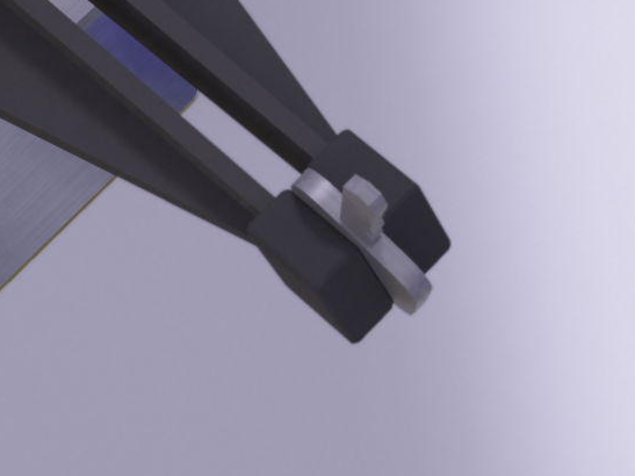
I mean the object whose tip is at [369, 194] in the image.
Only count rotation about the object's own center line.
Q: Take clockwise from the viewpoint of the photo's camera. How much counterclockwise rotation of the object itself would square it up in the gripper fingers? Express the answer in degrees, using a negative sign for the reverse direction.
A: 0
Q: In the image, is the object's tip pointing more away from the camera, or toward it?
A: Toward
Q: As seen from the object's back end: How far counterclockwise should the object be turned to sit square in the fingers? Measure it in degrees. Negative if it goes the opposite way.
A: 0
